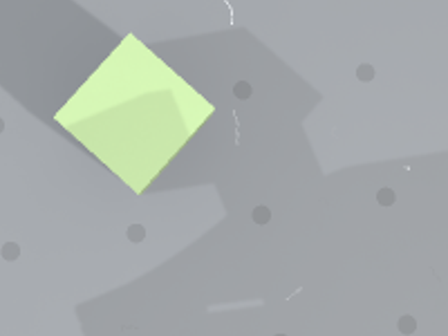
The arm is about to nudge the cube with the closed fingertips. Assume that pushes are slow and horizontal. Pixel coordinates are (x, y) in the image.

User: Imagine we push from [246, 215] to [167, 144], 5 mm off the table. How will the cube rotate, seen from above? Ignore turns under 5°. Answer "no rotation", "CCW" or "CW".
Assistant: no rotation
